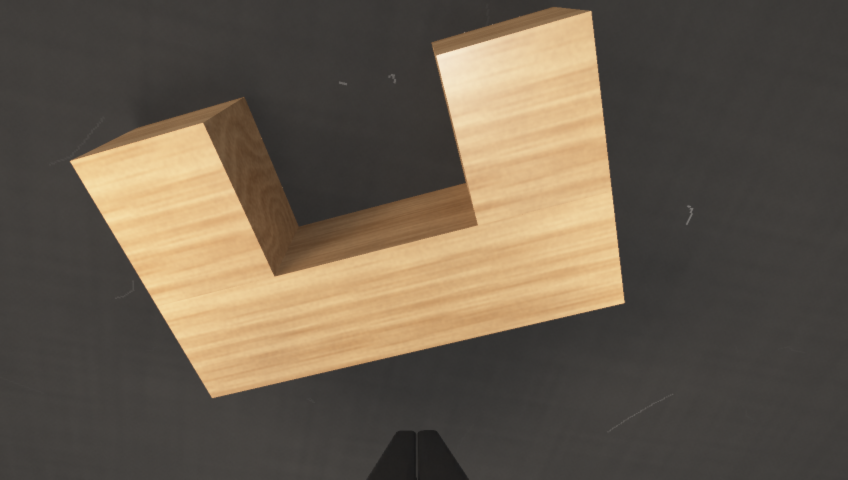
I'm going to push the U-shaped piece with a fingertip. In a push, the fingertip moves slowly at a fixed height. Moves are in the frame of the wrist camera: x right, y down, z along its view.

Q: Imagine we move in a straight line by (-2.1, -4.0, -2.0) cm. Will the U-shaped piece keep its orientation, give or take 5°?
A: No.
